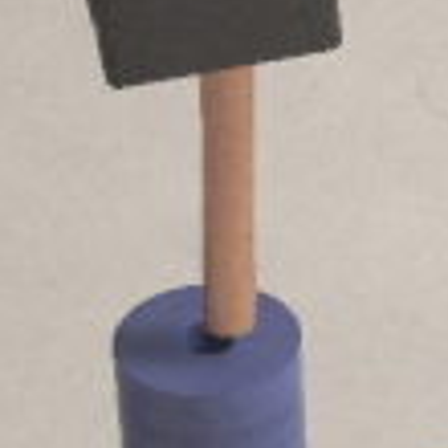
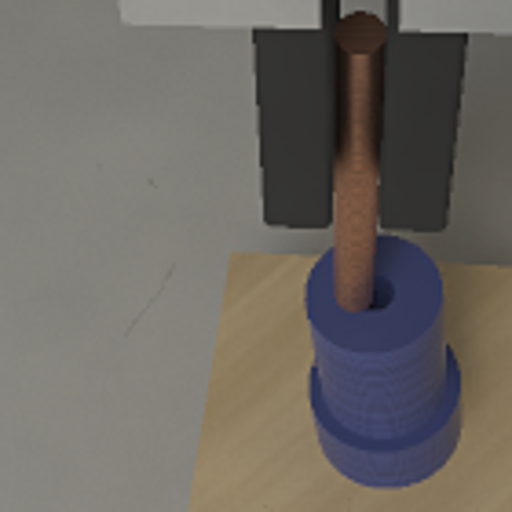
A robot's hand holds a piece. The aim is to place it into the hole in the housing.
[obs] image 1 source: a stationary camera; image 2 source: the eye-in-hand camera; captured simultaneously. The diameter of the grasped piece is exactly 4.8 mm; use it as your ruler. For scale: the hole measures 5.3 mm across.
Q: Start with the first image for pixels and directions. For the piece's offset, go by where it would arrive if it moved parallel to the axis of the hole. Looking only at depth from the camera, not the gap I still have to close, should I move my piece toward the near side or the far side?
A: Toward the far side.
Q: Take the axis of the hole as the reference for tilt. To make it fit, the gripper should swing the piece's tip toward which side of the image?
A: Right
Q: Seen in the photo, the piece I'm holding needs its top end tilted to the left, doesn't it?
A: Yes
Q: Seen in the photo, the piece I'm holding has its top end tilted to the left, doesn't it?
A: No
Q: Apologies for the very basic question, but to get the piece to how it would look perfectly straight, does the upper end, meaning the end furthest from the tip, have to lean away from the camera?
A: No
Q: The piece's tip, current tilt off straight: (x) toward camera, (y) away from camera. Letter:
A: x
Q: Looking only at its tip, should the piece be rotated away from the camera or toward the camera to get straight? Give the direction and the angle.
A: Away from the camera, 5°
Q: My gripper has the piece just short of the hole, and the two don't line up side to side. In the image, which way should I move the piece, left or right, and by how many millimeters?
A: Left, 2.2 mm
